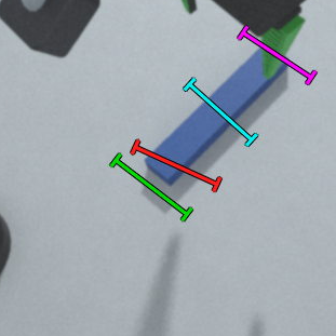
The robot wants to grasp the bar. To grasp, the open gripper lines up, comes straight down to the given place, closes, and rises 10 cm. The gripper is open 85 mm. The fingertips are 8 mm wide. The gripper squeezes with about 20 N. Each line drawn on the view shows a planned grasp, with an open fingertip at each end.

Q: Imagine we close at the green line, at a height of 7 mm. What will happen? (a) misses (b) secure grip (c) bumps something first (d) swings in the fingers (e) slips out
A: a
